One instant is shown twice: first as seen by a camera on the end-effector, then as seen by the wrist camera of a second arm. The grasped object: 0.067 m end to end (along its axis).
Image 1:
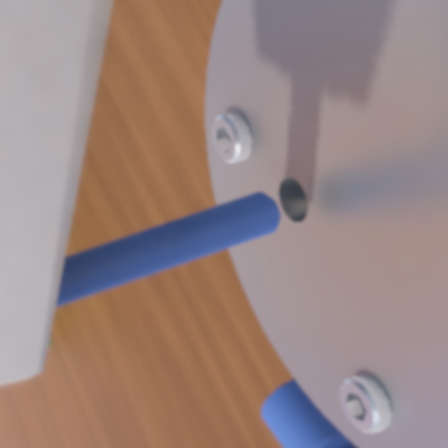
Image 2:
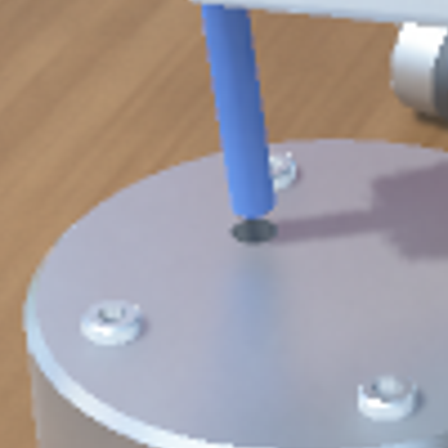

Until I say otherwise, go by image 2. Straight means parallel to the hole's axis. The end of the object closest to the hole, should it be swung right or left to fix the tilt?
It should be swung left.

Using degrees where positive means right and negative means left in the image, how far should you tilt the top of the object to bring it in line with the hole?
5°

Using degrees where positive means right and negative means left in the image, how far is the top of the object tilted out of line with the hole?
-5°

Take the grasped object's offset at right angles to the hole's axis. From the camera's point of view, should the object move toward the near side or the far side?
Toward the far side.

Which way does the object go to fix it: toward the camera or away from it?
Away from the camera, 0.7 mm.
